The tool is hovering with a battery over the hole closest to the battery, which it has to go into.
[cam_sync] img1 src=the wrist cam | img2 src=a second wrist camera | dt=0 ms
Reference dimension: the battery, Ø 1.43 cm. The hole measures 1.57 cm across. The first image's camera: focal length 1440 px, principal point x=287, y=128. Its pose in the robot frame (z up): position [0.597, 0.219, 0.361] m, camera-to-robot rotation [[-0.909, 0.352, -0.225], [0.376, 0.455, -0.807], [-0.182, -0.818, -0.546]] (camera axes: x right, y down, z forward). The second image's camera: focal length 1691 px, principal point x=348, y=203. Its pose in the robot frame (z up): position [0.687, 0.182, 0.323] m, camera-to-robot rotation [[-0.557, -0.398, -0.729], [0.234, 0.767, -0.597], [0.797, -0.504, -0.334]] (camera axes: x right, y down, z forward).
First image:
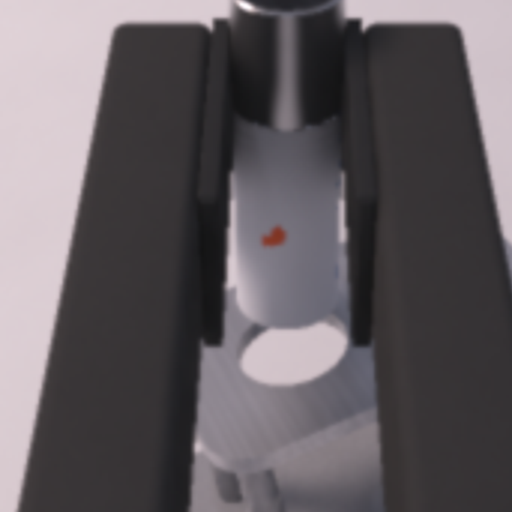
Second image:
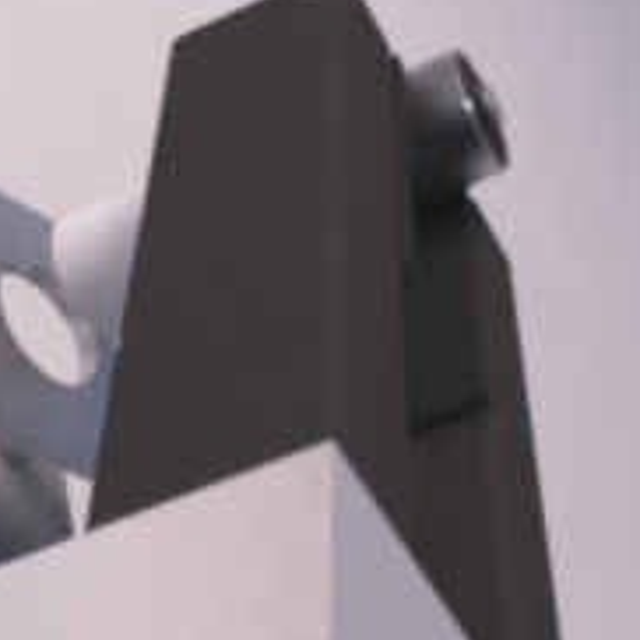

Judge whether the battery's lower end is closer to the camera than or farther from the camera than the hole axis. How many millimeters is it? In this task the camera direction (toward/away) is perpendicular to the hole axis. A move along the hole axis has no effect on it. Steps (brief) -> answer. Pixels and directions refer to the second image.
The second image: leading end at x=83, y=278, hole at x=49, y=323
The first image: leading end at x=287, y=297, hole at x=291, y=344
Let g be the gap along the axis, d the offset away from the second image's camera, and s the offset downward in the second image
s ≈ -2.1 mm
In the second image it looks 6.0 mm out along the axis: 0.87 g + 0.5 d = 6.0
In the first image it looks 1.0 mm across the axis (right is positive): 0.57 d + 0.82 s = 1.0
Solving: g = 4.2 mm, d = 4.8 mm
=> farther, 4.8 mm

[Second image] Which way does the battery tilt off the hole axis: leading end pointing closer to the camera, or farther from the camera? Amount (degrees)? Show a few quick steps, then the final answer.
If it were straight, the battery would be seen about 62° from end-on
It's seen about 66° from end-on
Its back end leans 66 - 62 = 4° farther from the camera, so its leading end points closer to the camera
=> closer, 4 degrees

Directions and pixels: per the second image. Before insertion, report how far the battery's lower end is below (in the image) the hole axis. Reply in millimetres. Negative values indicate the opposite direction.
-2.1

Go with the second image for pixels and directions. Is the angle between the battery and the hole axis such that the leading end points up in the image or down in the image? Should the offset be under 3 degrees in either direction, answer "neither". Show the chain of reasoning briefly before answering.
Leading end at x=83, y=278
50 mm back along its center line: x=484, y=108
If it were straight, that would be at x=440, y=43
The difference has a component of 78.7 px down in the image
At about 9.49 px/mm, that's 78.7 / 9.49 = 8.3 mm
Its back end leans asin(8.3 / 50) = 10° that way, so its leading end points up in the image
=> up
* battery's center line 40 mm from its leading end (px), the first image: x=287, y=54
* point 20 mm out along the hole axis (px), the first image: x=264, y=233
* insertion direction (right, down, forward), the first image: [0.18, 0.82, 0.55]
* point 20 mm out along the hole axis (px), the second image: x=185, y=234
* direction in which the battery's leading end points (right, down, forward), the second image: [-0.89, 0.37, 0.25]
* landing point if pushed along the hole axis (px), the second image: x=56, y=295
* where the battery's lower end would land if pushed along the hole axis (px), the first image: x=292, y=319

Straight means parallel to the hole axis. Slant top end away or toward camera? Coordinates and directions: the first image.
away
